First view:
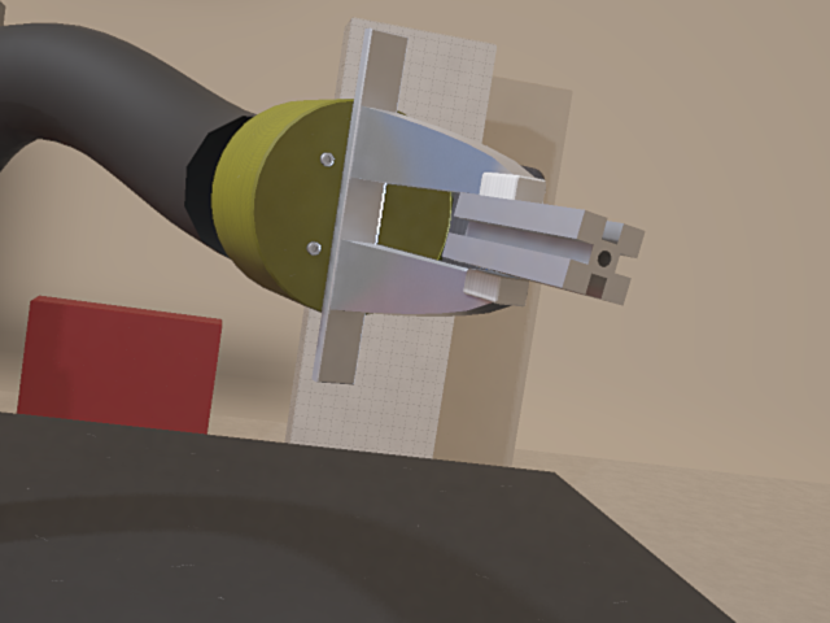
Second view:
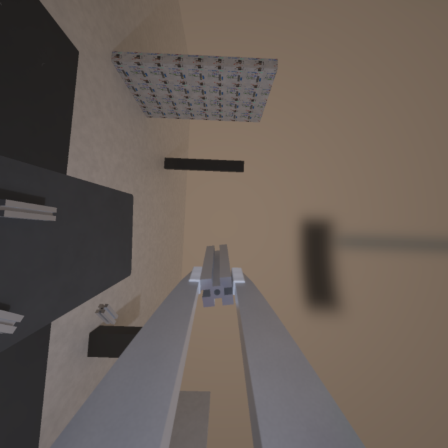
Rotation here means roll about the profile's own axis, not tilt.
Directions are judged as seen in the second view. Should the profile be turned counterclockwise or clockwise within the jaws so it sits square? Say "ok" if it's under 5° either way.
clockwise

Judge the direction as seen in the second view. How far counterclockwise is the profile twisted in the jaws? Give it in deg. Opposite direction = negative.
+8

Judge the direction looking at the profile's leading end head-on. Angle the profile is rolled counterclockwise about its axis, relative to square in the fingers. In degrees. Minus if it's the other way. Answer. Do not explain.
-8

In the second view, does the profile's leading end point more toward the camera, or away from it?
away
